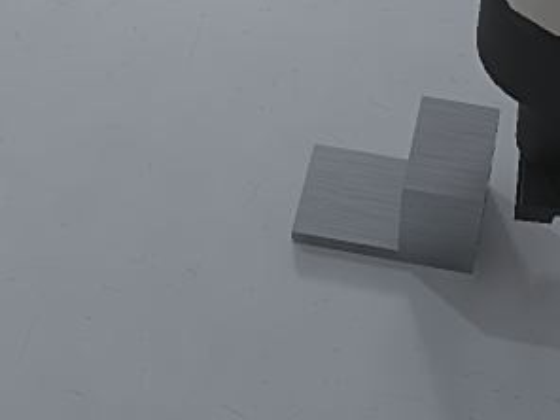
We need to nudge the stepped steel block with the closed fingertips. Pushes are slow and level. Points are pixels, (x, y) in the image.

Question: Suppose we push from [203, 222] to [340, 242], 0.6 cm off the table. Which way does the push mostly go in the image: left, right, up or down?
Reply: right

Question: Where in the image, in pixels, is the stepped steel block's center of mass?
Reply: [430, 189]

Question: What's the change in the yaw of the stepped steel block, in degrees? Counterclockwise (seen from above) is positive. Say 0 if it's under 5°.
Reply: 10
